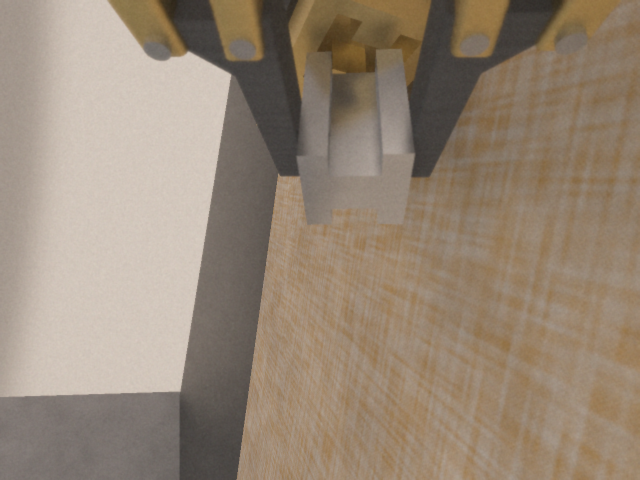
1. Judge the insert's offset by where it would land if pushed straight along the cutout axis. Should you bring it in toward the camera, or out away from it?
In toward the camera

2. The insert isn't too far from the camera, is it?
Yes, it is.

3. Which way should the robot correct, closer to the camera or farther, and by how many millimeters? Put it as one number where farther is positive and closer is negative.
-3.2 mm

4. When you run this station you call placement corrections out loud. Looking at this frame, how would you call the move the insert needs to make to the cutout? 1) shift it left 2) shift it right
2

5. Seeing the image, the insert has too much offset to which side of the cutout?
The left

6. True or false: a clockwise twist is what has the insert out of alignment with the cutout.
False

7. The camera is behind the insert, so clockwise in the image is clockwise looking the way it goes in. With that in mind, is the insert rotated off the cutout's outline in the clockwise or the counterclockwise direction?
It's rotated off in the counterclockwise direction.

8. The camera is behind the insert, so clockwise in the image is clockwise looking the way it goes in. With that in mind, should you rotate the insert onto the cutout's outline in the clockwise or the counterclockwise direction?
Rotate it in the clockwise direction.

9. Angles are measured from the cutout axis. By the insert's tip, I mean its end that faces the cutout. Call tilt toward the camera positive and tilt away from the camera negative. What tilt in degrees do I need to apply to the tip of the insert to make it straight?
+17°
